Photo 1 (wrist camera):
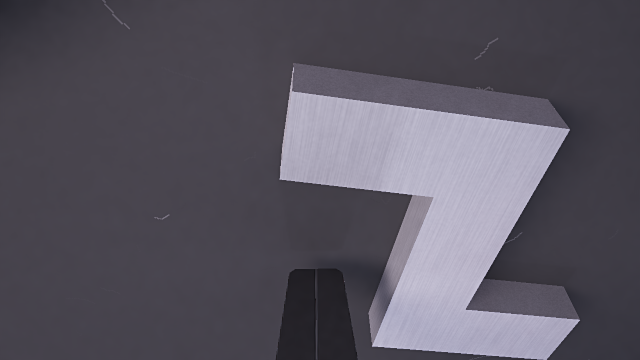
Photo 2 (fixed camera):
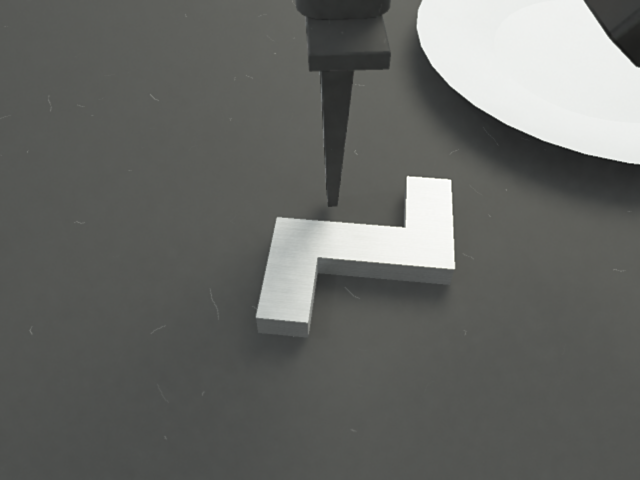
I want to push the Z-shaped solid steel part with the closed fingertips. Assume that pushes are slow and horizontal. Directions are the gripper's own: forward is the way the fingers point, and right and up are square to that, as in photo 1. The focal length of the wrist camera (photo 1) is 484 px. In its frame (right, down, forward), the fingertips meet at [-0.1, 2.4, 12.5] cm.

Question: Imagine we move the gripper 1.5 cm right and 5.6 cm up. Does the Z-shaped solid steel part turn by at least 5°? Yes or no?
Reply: Yes

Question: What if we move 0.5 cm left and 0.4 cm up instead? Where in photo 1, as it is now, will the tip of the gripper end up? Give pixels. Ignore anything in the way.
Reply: [297, 263]

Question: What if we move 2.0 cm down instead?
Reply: [316, 319]
